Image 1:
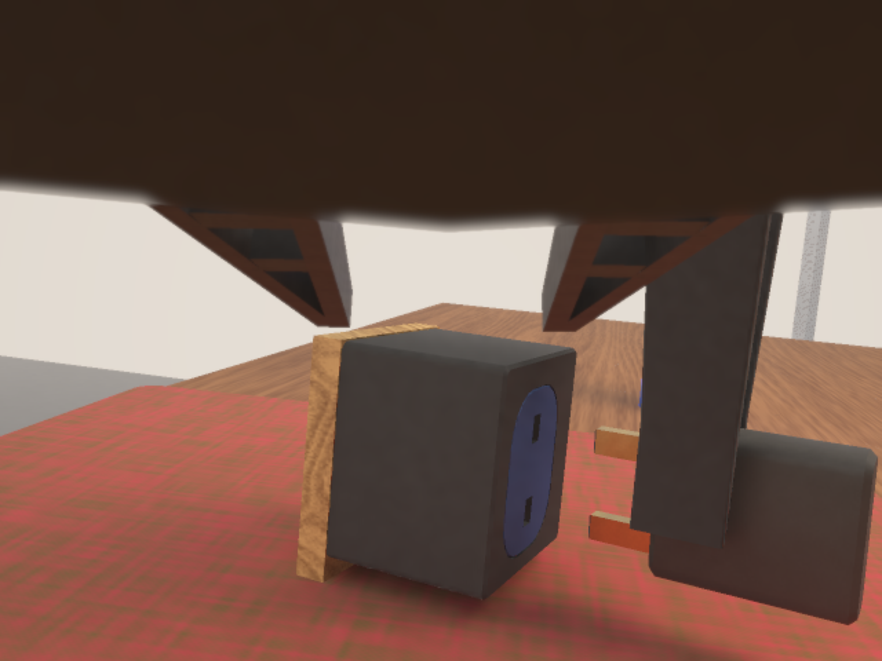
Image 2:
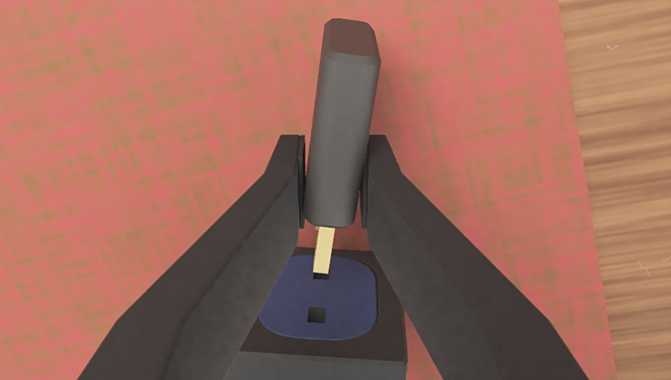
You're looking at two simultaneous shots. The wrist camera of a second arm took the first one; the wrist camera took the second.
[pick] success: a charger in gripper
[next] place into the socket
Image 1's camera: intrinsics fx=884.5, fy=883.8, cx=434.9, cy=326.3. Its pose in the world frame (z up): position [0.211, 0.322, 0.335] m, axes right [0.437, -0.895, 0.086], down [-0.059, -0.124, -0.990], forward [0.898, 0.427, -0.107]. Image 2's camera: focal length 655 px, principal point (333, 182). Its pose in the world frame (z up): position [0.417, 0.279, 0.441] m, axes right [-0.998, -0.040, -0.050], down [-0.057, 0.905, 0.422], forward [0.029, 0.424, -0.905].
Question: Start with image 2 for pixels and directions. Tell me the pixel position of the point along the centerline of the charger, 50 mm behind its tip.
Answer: (344, 82)
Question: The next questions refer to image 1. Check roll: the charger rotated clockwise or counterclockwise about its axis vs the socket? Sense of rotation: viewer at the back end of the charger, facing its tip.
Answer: Counterclockwise
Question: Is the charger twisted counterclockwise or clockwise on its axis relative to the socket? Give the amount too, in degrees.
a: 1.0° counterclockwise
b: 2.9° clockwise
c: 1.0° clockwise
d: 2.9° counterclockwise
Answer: d
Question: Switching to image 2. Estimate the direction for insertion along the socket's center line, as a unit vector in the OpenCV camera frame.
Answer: [-0.04, 0.90, 0.42]
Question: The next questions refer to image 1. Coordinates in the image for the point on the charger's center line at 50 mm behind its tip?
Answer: (806, 525)
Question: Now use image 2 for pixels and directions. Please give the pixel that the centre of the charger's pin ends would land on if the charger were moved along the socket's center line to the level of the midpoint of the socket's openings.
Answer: (319, 293)
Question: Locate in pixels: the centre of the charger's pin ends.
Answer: (321, 246)
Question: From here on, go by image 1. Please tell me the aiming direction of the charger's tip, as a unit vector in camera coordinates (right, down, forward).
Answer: [-0.85, -0.10, 0.51]
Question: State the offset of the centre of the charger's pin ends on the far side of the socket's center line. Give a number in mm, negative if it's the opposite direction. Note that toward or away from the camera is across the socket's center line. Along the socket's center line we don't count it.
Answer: 0
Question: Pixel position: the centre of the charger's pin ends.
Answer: (593, 482)
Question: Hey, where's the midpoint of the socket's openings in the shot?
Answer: (532, 470)
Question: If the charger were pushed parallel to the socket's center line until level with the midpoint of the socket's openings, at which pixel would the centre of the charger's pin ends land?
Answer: (532, 469)
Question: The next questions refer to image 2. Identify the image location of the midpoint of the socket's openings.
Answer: (319, 292)
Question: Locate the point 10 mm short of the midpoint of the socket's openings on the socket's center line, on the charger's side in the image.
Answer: (320, 264)
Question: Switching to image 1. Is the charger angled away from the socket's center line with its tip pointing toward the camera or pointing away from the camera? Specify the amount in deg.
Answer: Away, 5.4°
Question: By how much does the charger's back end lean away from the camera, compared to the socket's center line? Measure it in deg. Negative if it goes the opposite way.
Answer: -5.4
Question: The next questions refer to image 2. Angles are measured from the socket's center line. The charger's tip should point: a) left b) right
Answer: b
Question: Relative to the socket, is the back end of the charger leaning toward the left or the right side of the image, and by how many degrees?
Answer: Toward the right side, 5.1 degrees
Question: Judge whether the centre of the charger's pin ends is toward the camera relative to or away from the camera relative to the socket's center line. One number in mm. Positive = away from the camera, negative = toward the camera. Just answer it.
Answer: 0
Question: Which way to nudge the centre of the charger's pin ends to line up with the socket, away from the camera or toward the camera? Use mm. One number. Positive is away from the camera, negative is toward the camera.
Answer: 0
